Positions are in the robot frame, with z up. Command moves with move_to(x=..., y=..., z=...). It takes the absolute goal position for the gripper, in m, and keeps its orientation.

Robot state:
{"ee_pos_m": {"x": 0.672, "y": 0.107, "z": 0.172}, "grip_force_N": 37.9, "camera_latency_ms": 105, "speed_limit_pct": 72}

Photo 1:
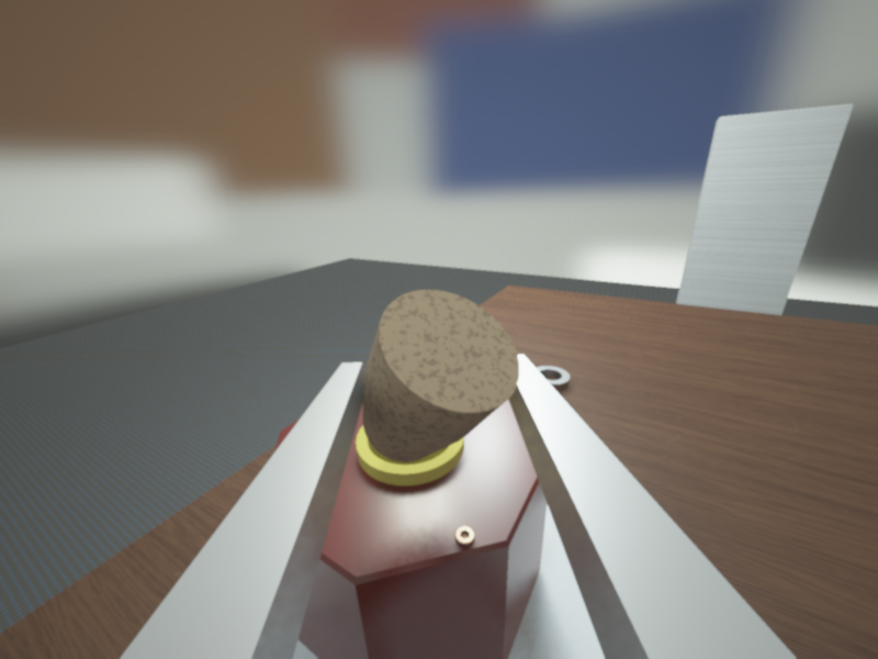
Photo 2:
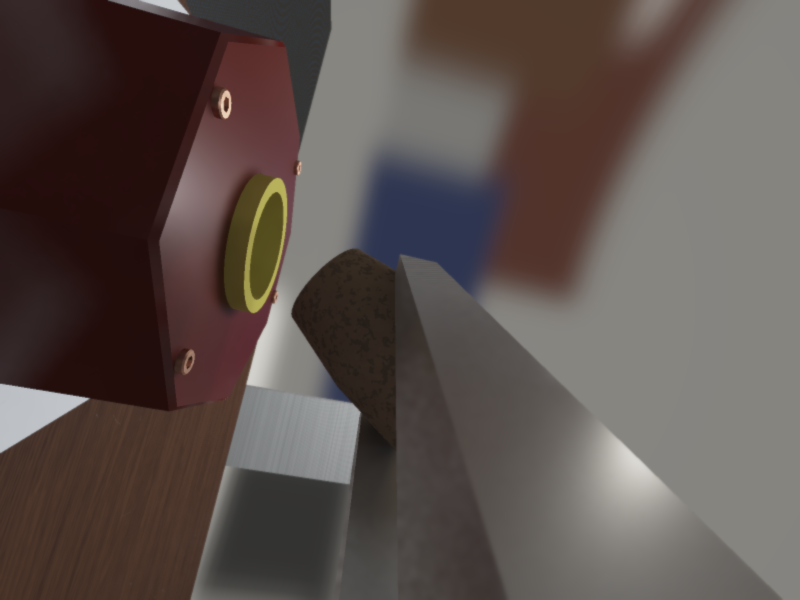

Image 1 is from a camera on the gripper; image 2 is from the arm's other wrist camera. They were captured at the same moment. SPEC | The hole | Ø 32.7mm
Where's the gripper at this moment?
{"x": 0.672, "y": 0.107, "z": 0.172}

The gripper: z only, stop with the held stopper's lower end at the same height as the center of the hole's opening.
move_to(x=0.672, y=0.107, z=0.151)

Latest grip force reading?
37.9 N
